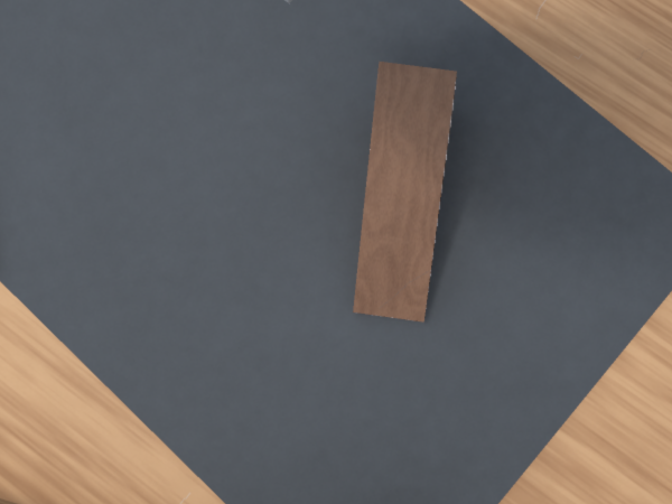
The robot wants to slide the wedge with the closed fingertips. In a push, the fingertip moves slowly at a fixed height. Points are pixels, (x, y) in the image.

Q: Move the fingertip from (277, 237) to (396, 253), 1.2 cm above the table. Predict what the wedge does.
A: It slides, and turns counterclockwise by about 25° (seen from above).

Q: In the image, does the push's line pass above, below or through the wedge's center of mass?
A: Below it

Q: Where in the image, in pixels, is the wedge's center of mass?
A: (408, 169)
